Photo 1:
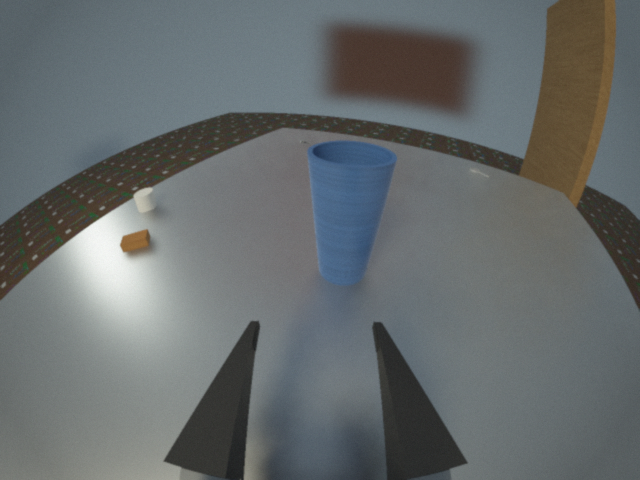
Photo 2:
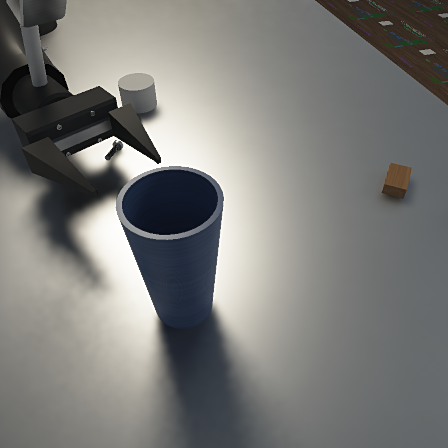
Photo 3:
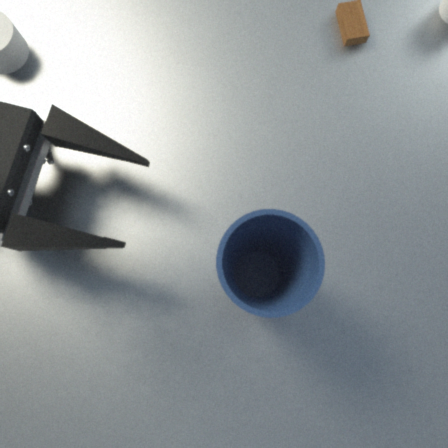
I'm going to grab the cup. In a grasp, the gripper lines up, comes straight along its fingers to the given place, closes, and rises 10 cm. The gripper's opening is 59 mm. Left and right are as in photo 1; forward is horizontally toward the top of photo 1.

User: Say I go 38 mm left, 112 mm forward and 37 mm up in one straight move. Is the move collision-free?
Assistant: No
